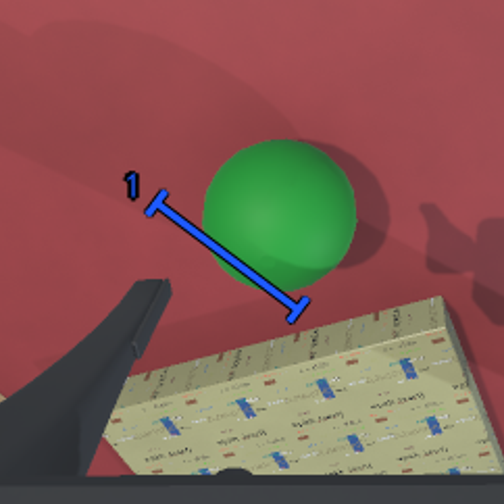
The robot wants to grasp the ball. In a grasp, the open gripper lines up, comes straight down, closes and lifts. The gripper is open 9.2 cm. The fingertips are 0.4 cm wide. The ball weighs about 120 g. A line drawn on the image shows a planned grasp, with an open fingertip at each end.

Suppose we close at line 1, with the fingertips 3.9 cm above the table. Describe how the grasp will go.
The fingers miss it, and close on air.
